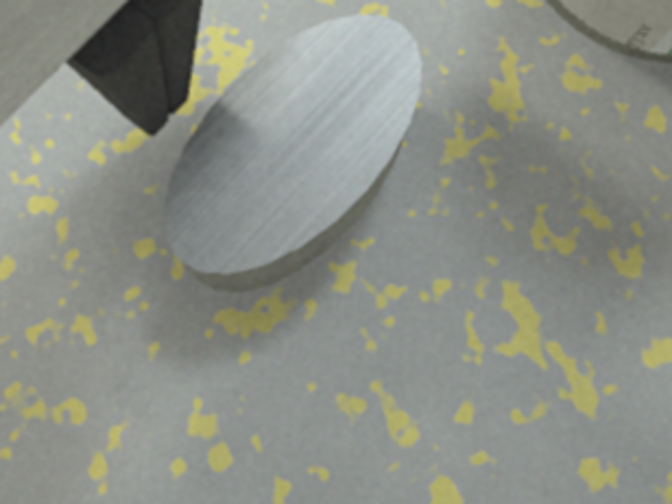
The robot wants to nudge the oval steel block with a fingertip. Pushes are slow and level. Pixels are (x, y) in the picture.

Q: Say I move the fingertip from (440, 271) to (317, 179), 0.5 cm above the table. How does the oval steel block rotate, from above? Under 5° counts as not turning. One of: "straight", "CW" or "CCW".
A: straight
